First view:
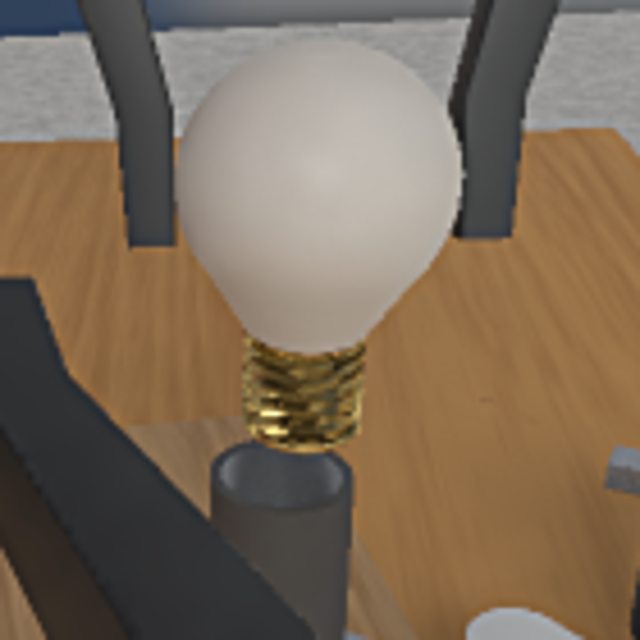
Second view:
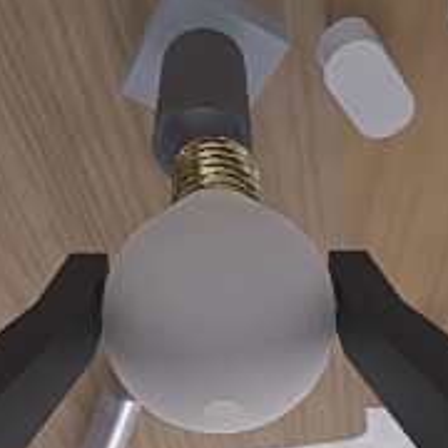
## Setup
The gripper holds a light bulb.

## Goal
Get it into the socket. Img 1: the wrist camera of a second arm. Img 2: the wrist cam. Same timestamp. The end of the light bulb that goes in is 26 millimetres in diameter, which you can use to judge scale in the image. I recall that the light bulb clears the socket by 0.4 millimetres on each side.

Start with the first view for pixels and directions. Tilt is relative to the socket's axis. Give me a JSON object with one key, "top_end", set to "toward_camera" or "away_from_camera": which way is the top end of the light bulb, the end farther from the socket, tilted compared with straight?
{"top_end": "toward_camera"}
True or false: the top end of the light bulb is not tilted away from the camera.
True
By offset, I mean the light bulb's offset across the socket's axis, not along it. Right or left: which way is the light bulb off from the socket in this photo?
It's off to the right.
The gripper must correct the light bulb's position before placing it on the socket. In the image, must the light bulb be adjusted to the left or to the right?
To the left
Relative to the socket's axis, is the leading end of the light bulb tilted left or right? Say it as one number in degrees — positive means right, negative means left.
-1
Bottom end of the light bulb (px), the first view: [299, 423]
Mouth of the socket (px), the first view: [281, 474]
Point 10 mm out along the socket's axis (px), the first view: [282, 436]
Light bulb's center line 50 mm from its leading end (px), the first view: [311, 220]
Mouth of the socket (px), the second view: [202, 146]
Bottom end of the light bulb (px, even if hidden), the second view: [214, 170]
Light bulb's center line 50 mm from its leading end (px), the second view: [218, 288]
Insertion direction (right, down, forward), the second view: [-0.02, -0.65, 0.76]
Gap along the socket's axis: 13.7 mm
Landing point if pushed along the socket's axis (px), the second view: [214, 147]
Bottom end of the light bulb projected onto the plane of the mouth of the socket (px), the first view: [297, 475]
